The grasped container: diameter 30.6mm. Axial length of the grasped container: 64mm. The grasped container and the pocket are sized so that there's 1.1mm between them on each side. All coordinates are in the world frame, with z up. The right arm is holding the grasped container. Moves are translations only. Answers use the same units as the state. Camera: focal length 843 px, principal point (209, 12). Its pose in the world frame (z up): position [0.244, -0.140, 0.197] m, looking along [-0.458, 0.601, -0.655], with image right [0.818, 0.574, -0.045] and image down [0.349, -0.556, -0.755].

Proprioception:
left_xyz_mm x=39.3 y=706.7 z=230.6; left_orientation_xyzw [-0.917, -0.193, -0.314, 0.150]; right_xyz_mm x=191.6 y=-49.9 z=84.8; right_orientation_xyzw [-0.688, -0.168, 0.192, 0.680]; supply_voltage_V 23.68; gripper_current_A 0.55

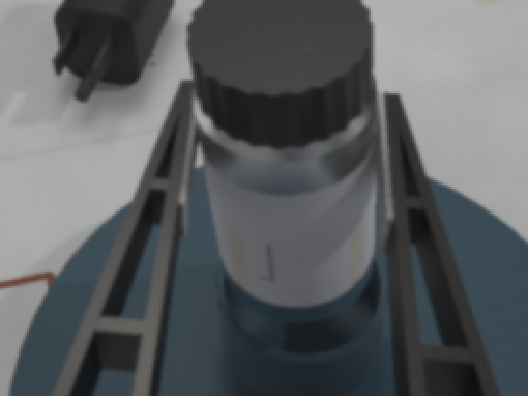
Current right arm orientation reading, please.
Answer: [-0.688, -0.168, 0.192, 0.680]
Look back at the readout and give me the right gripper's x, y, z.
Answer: x=191.6 y=-49.9 z=84.8
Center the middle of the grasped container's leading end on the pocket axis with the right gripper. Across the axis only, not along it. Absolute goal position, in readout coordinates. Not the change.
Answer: x=192.6 y=-49.4 z=84.8
